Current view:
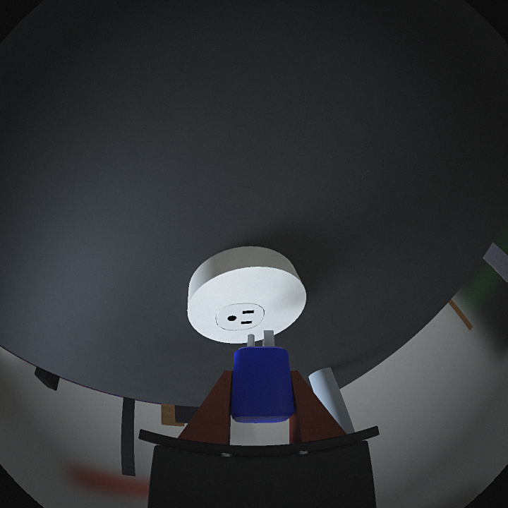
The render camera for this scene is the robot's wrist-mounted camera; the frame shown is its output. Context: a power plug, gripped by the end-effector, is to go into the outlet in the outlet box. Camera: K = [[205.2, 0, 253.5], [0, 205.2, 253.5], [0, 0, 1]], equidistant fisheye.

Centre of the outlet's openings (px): (240, 317)
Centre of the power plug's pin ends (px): (259, 335)
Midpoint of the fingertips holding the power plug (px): (260, 373)
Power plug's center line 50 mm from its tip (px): (261, 408)
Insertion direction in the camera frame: [-0.18, -0.58, 0.79]
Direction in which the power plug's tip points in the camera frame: [0.00, -0.58, 0.81]
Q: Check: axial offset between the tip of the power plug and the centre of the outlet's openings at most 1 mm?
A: No
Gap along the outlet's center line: 1.64 cm
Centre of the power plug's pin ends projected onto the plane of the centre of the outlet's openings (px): (255, 316)
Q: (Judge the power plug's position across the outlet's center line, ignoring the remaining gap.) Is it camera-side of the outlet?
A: No.
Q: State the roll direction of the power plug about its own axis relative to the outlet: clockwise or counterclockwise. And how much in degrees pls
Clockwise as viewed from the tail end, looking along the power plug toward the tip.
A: Counterclockwise, 4°
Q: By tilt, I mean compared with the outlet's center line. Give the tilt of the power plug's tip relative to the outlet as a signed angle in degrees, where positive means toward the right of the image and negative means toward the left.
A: +10°
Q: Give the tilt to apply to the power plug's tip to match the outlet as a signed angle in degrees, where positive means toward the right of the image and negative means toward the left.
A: -10°
